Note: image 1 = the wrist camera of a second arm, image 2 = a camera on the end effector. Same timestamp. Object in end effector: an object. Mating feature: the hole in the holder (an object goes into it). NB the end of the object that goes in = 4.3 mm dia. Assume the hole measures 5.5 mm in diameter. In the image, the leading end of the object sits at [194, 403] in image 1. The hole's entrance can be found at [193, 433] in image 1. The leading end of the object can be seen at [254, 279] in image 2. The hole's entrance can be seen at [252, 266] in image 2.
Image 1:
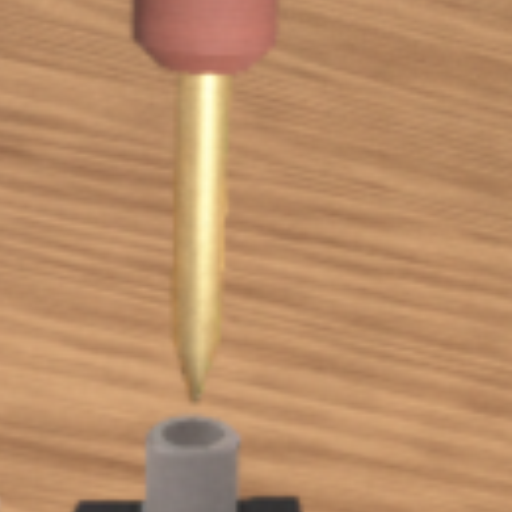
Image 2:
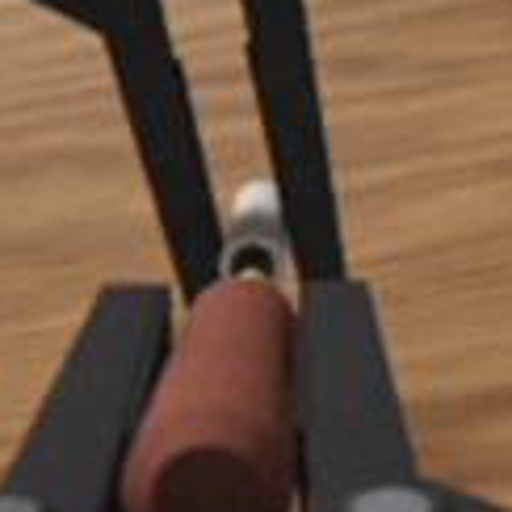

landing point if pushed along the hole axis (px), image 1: [193, 428]
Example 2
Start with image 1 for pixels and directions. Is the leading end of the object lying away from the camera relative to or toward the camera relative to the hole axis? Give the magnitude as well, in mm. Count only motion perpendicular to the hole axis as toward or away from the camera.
away, 1 mm
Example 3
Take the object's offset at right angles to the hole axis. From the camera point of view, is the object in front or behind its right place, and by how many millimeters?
Behind, 1 mm
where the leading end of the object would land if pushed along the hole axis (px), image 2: [254, 275]
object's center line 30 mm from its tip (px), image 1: [203, 61]
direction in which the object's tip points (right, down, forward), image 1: [-0.07, 0.90, 0.43]
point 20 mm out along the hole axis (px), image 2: [247, 299]
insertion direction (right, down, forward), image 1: [-0.06, 0.91, 0.41]
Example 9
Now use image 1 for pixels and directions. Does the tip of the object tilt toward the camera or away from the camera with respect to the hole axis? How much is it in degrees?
away, 1°
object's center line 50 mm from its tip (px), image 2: [233, 375]
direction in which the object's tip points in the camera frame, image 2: [-0.03, -0.10, 0.99]
